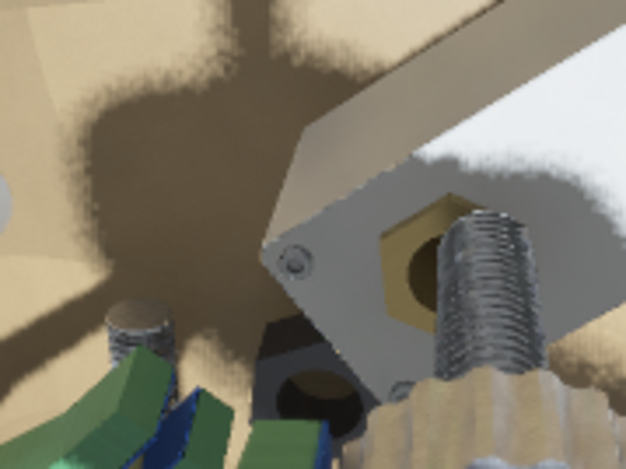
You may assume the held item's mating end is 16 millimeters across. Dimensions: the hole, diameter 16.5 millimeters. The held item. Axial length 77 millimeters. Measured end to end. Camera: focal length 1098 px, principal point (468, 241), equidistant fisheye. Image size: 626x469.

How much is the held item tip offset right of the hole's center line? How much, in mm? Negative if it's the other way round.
5.1
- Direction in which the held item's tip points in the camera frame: [-0.01, -0.46, 0.89]
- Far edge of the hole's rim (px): (456, 317)
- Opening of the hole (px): (455, 276)
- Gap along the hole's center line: 5.8 mm
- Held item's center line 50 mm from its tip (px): (494, 441)
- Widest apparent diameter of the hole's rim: 96 px
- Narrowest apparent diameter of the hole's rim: 84 px
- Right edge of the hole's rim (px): (503, 275)
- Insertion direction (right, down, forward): [0.00, -0.46, 0.89]
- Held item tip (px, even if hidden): (485, 252)
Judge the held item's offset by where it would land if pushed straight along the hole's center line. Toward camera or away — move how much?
7.7 mm away from the camera.
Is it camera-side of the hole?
Yes.
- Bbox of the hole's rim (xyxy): [407, 233, 503, 317]
